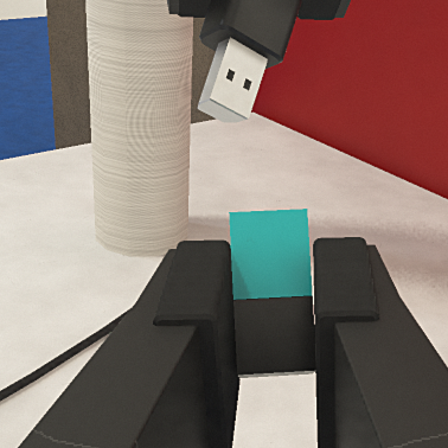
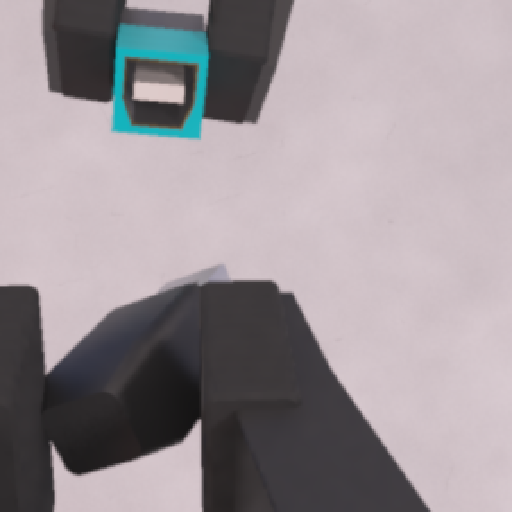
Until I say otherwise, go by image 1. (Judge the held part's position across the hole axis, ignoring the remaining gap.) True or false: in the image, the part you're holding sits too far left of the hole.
True
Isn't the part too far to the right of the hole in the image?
No
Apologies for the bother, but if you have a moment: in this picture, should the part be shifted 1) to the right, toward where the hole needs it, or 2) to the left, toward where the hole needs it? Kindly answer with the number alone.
1
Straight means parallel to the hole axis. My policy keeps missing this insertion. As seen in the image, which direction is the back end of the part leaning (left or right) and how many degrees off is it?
Right, 20 degrees
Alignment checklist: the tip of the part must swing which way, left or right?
right
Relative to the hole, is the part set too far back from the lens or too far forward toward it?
Too far back from the lens, 17.6 mm.
